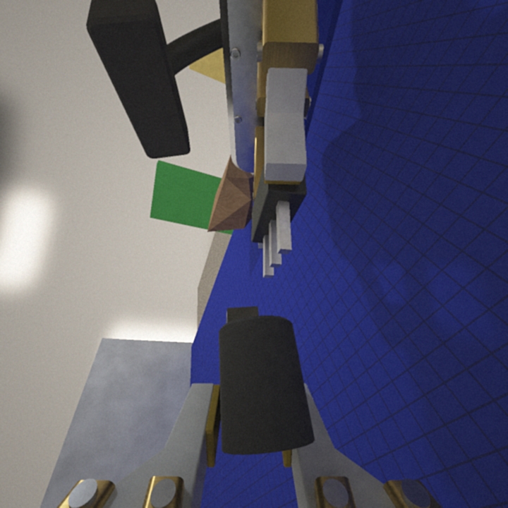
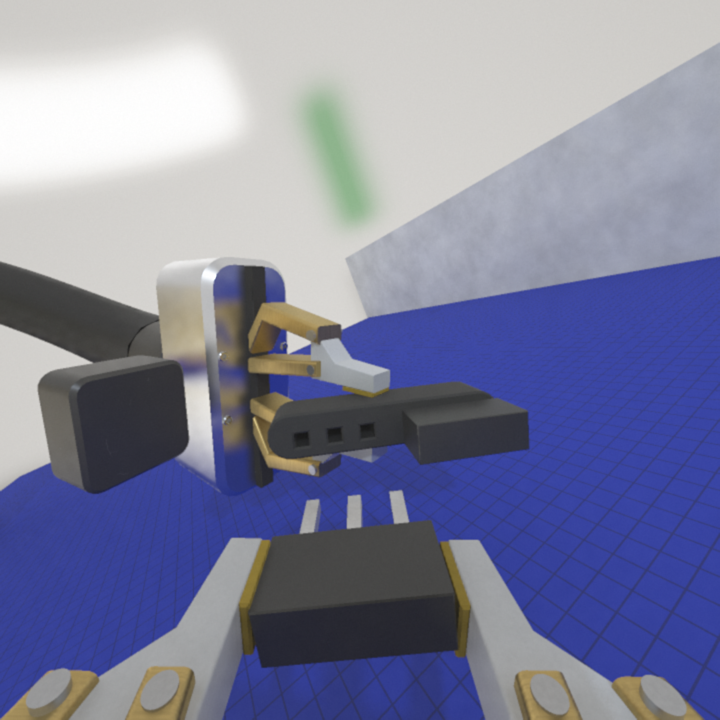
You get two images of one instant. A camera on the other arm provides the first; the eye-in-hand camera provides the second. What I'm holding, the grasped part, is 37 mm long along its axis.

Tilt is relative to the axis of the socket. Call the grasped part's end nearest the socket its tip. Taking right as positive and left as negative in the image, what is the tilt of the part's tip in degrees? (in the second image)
8°
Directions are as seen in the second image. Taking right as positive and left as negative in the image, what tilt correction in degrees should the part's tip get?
-8°
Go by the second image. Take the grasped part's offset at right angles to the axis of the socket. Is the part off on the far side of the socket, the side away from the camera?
Yes
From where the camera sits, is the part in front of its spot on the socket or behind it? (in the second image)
behind
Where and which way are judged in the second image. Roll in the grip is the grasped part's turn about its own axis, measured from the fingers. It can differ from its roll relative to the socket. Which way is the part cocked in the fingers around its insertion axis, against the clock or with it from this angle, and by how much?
Against the clock, 7°
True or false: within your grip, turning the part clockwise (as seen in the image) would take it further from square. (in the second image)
False
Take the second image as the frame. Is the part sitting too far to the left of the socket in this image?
No
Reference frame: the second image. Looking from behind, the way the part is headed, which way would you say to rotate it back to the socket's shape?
Clockwise.
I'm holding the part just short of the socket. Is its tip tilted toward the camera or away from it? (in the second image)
Toward the camera.
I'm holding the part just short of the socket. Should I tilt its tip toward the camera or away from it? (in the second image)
Away from the camera.
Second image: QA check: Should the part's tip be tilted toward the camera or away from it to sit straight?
The tip should be tilted 6° away from the camera.
